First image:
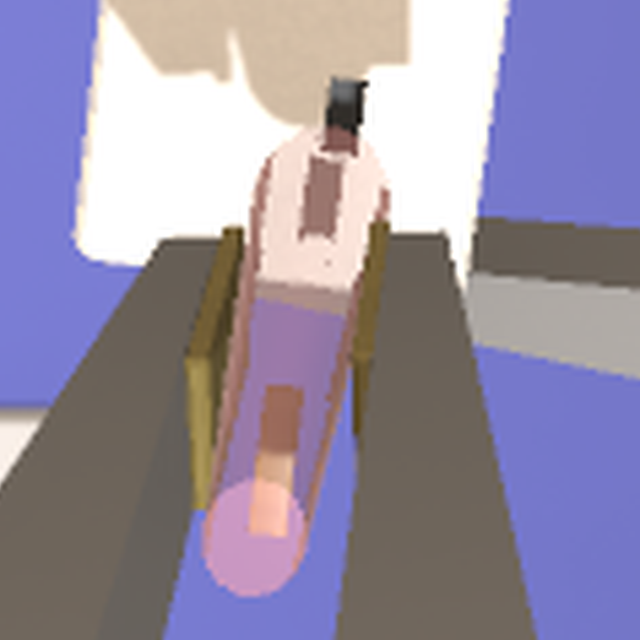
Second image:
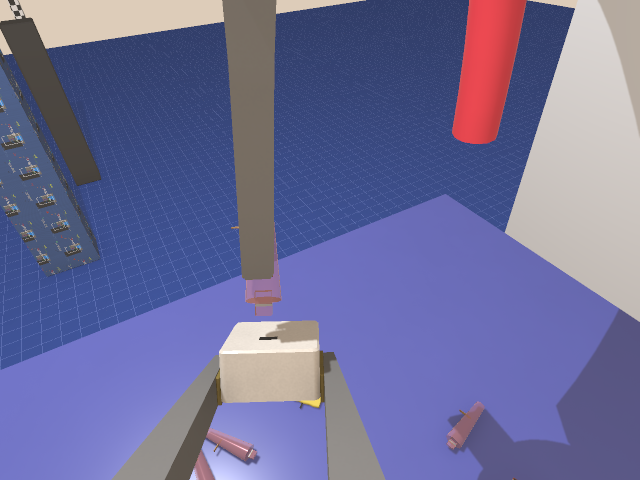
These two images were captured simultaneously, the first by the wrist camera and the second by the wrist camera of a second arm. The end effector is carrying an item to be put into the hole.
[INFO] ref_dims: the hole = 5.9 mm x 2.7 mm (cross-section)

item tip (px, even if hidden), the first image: (327, 175)
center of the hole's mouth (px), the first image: (344, 116)
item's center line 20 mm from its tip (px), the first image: (299, 315)
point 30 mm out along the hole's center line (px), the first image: (307, 318)
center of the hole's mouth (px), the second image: (268, 338)
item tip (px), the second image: (264, 315)
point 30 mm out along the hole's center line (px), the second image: (265, 246)
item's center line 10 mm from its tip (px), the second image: (263, 284)
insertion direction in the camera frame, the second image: [0.02, 0.99, 0.11]
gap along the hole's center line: 8 mm
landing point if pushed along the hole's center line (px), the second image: (264, 337)
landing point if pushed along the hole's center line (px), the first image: (335, 131)
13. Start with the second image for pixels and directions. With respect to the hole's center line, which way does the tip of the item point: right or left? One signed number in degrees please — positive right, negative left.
0
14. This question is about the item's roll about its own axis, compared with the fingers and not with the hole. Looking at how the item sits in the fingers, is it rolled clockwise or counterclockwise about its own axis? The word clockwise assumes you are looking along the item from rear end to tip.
clockwise
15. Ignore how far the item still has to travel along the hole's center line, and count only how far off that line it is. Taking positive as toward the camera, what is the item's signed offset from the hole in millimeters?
-1 mm
